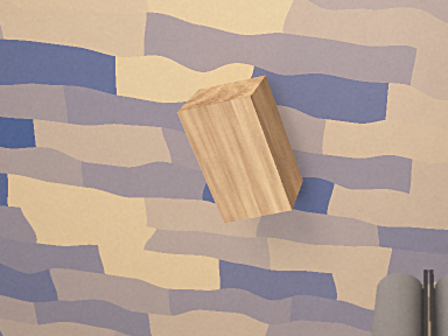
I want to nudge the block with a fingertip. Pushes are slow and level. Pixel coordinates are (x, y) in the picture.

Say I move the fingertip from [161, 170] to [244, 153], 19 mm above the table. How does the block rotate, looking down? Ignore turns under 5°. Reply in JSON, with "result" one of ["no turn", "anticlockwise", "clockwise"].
{"result": "no turn"}
